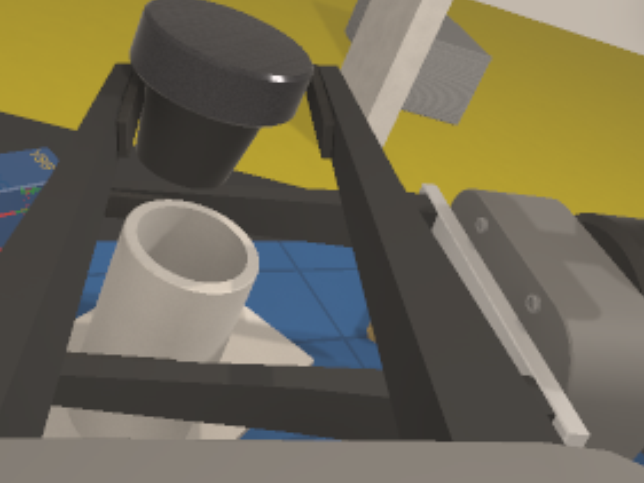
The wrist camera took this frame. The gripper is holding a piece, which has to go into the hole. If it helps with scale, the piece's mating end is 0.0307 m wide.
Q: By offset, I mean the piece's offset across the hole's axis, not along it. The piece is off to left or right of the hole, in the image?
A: Left
